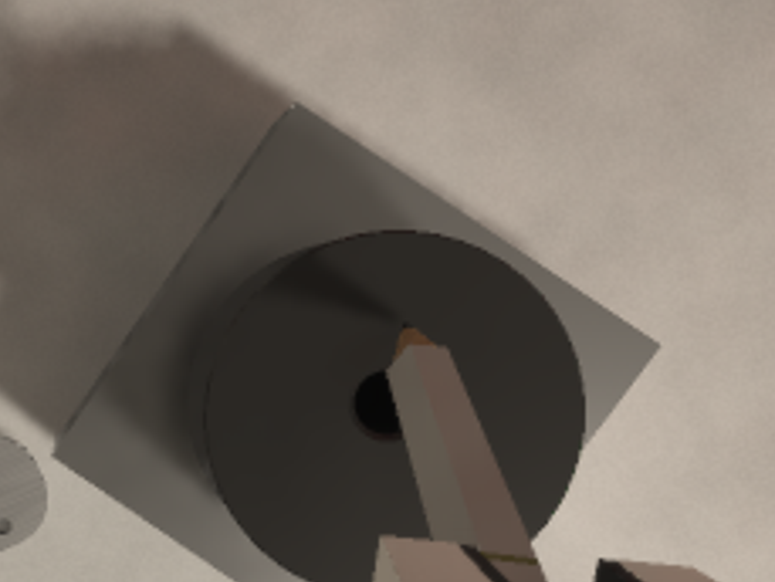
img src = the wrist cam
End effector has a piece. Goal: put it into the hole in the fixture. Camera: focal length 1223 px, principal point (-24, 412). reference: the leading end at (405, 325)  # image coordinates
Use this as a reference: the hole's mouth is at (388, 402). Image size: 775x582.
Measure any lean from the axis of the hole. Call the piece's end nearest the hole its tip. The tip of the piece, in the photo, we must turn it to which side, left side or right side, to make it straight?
left

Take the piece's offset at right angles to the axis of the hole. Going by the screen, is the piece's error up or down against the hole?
The error is up on the screen.

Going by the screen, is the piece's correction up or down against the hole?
The correction is down on the screen.

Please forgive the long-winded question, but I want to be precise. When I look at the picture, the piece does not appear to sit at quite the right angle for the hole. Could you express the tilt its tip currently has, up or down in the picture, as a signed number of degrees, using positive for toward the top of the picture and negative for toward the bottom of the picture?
+17°
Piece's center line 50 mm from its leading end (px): (447, 444)
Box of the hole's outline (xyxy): [355, 370, 421, 435]
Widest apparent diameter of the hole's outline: 67 px
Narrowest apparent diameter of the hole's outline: 64 px
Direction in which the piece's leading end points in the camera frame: [0.21, -0.37, 0.90]

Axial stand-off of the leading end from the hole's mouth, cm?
Can't tell exactly when looking along the axis: roughly 0.00 to 1.60 cm. A look from the side would settle it.
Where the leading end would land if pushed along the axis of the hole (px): (403, 325)
